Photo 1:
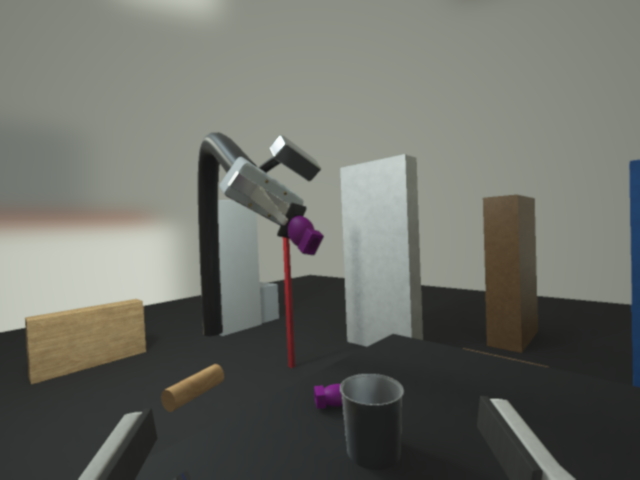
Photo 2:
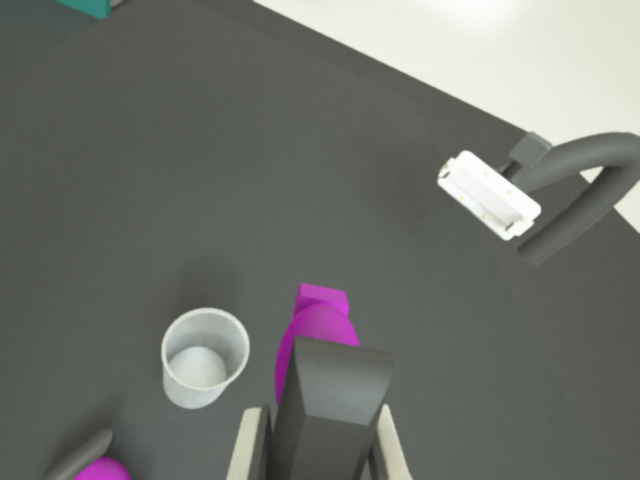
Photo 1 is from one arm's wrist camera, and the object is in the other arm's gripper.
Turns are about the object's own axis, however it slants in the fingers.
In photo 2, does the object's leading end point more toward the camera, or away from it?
Away

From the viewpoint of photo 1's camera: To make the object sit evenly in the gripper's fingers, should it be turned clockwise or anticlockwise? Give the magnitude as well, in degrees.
Clockwise, 14°
